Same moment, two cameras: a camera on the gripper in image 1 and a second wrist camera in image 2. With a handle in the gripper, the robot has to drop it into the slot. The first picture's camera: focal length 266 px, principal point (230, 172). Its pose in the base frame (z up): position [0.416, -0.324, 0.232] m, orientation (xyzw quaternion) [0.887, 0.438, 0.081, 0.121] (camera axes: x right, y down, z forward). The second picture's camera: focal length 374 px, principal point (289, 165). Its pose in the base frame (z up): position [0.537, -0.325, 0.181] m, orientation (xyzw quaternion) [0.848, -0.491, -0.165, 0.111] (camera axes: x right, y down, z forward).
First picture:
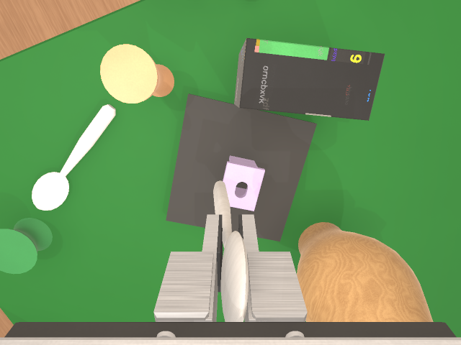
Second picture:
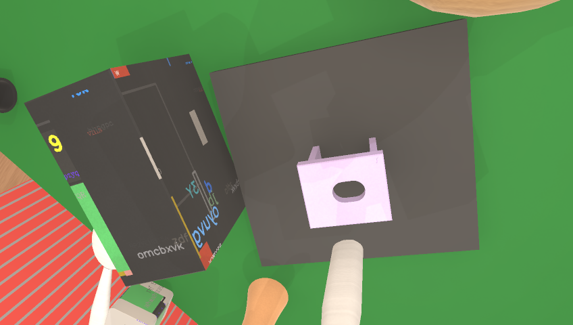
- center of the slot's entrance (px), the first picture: (241, 190)
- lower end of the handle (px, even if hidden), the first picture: (219, 186)
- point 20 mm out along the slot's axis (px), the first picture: (243, 200)
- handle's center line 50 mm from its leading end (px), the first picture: (224, 218)
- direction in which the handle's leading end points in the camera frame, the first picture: [-0.09, -0.28, 0.96]
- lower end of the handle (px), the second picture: (348, 244)
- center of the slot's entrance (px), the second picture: (348, 191)
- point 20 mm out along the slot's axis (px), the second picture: (347, 215)
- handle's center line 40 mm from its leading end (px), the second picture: (341, 313)
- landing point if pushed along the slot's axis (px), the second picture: (349, 231)
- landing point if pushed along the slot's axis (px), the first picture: (219, 182)
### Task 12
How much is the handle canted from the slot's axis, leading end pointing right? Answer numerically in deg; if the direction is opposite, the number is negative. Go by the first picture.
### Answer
-3
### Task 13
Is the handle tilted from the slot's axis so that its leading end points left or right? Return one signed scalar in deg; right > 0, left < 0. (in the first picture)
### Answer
-3
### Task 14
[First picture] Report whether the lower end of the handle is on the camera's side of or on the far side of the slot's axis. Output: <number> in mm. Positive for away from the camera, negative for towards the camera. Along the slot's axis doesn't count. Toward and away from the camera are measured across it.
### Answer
-8.2
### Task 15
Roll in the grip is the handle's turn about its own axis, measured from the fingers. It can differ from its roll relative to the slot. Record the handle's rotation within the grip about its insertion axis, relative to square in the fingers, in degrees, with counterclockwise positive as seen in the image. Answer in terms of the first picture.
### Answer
-14°
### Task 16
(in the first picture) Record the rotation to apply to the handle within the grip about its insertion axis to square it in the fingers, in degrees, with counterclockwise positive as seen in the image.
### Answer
+14°
